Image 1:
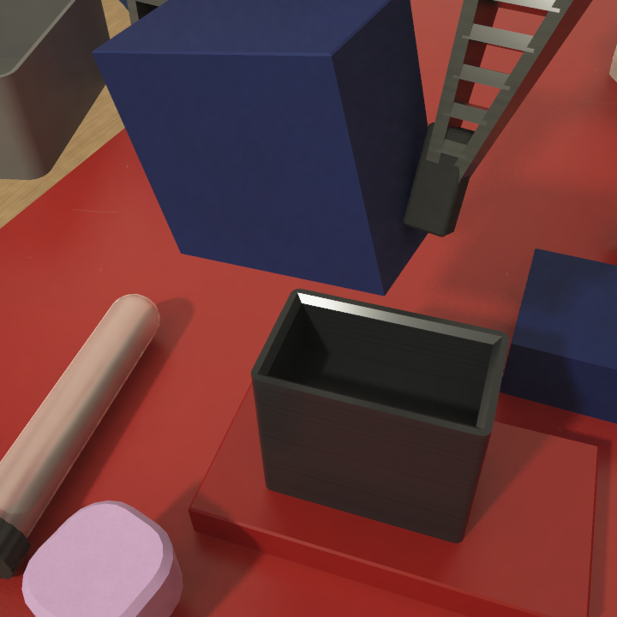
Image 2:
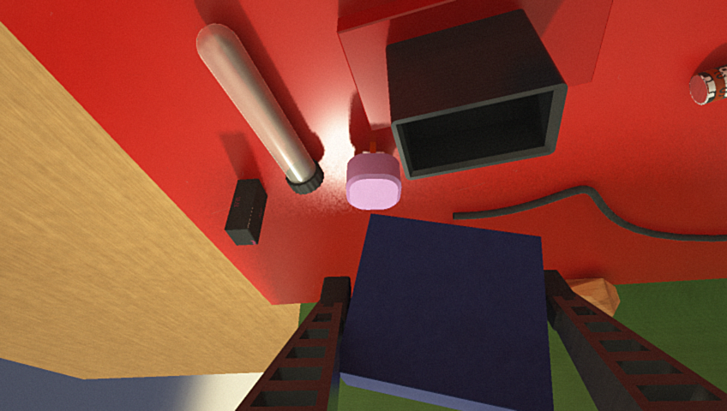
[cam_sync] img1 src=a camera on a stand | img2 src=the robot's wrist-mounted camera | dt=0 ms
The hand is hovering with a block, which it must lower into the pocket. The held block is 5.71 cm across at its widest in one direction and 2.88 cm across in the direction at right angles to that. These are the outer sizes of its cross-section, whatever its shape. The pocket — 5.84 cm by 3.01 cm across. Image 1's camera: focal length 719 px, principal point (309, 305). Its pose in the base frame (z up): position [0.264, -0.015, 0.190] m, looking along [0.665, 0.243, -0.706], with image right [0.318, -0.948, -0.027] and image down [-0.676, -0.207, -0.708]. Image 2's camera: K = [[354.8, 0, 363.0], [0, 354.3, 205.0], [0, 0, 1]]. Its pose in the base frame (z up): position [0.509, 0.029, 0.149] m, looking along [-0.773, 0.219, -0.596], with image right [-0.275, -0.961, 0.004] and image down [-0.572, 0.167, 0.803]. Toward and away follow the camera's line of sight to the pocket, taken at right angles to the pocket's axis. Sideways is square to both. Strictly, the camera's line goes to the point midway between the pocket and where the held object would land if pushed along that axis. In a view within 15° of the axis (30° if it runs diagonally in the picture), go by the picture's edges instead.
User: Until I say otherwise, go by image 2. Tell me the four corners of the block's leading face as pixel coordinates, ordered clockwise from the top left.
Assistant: (370, 212), (541, 235), (516, 270), (374, 249)
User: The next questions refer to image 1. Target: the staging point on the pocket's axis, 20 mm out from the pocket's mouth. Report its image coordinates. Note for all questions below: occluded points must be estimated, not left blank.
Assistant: (385, 304)
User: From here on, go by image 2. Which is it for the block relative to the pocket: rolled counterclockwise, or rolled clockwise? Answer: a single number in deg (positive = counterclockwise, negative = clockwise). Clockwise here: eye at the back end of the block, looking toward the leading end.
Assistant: -12
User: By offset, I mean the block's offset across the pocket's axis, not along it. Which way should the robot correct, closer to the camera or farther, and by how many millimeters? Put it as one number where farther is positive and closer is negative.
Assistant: -5.5 mm
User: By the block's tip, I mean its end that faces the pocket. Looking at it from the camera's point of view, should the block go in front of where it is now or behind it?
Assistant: front
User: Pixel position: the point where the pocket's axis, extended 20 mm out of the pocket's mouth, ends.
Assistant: (486, 174)
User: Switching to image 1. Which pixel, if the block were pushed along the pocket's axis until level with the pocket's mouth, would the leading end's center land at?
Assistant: (310, 357)
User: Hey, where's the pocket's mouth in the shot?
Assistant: (382, 354)
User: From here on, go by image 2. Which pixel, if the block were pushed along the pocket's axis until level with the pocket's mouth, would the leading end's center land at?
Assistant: (433, 158)
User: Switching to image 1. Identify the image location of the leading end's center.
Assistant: (305, 236)
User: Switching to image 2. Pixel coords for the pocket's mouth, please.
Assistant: (476, 138)
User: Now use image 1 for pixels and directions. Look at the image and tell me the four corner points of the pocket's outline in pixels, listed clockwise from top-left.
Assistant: (301, 298), (494, 339), (477, 422), (266, 370)
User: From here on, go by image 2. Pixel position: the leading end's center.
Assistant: (447, 243)
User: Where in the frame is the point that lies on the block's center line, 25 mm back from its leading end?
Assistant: (441, 308)
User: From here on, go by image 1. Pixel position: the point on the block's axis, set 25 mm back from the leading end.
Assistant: (278, 144)
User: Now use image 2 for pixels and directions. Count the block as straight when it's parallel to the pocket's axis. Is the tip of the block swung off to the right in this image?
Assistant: Yes.
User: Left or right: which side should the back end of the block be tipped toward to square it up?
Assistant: Right
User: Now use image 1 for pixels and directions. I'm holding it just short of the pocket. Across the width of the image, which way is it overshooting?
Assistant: To the left.
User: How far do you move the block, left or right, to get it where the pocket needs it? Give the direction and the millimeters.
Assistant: 20.1 mm right
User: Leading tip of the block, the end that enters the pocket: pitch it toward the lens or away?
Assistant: Away
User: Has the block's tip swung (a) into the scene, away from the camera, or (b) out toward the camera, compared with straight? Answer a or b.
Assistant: b
